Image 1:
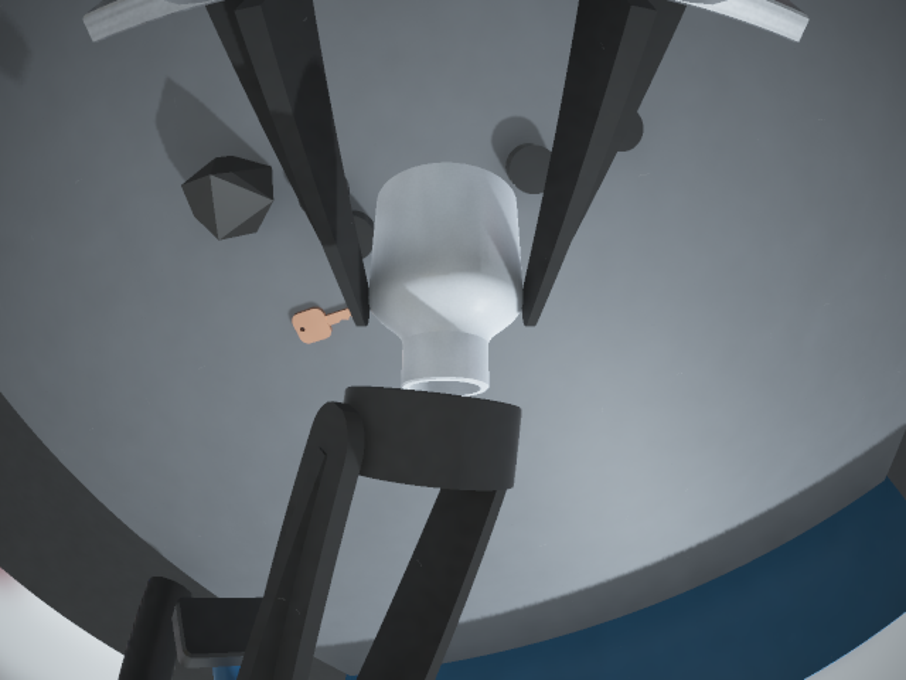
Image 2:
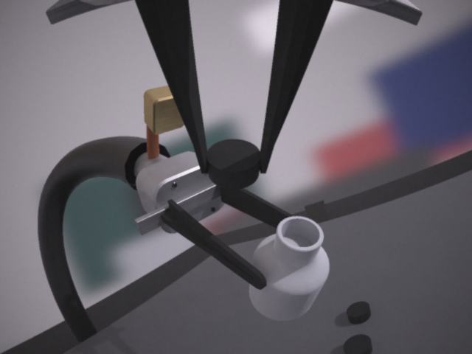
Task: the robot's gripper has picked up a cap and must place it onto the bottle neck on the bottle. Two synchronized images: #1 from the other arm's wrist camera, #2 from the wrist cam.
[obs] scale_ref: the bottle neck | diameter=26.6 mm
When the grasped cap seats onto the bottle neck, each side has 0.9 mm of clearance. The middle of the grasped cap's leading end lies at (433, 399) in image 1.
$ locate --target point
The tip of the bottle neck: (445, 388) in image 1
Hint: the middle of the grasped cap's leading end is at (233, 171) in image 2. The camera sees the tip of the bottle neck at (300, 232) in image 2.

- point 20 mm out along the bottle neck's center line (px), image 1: (444, 455)
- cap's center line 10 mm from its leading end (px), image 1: (427, 454)
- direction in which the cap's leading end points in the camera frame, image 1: [0.11, -0.98, 0.17]
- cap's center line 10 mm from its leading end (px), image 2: (233, 159)
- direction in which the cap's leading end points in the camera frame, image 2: [0.00, 0.71, 0.70]
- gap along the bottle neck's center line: 13.6 mm
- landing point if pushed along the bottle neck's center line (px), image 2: (233, 189)
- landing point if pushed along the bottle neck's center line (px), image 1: (434, 328)
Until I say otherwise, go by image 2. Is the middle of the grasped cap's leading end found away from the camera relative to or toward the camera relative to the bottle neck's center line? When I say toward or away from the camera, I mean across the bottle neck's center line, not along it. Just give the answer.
away
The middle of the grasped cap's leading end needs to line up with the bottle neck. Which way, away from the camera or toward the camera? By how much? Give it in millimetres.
32.1 mm toward
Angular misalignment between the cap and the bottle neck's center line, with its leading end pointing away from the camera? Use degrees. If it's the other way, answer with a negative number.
9
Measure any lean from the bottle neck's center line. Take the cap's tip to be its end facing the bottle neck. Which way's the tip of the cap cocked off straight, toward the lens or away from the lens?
Away
